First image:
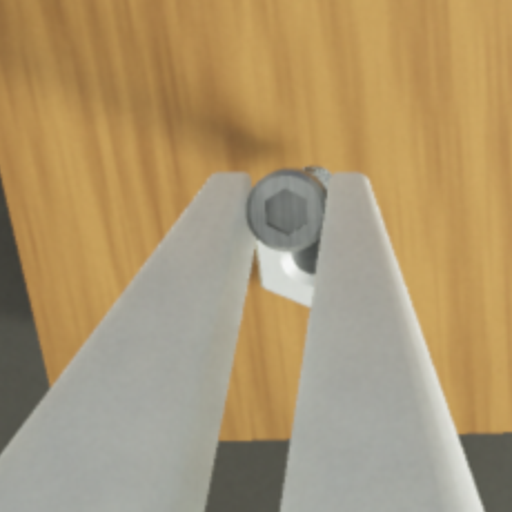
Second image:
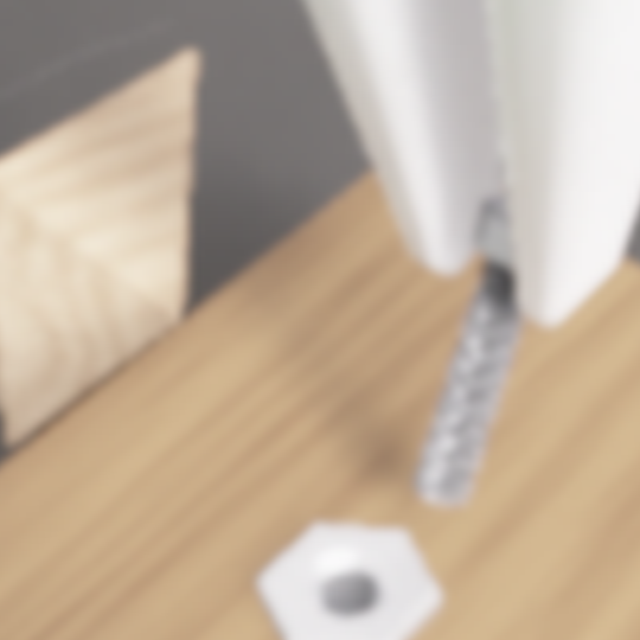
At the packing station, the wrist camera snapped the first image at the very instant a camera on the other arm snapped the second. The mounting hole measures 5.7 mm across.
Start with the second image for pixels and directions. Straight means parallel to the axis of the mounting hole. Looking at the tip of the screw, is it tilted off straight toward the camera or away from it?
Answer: Toward
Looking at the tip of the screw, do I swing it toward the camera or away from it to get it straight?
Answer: Away
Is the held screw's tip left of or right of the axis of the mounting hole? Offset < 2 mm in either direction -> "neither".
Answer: Right
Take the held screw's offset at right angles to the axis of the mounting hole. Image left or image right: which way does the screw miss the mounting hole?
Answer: Image right
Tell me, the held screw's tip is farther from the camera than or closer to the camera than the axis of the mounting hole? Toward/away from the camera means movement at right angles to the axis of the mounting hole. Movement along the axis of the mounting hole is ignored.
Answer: Farther
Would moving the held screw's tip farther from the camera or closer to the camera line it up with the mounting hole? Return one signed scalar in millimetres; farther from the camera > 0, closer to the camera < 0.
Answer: -8
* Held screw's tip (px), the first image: (314, 187)
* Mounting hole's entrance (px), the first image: (314, 259)
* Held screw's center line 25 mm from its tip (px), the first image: (288, 209)
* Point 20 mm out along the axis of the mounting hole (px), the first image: (296, 361)
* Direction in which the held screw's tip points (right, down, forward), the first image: [-0.02, -0.11, 0.99]
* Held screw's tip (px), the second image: (440, 492)
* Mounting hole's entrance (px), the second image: (348, 584)
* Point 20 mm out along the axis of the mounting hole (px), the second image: (341, 413)
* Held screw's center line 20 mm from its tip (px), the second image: (505, 284)
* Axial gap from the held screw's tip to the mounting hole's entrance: 3 mm
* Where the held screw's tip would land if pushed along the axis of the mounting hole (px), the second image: (440, 513)
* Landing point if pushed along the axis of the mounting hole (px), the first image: (316, 175)
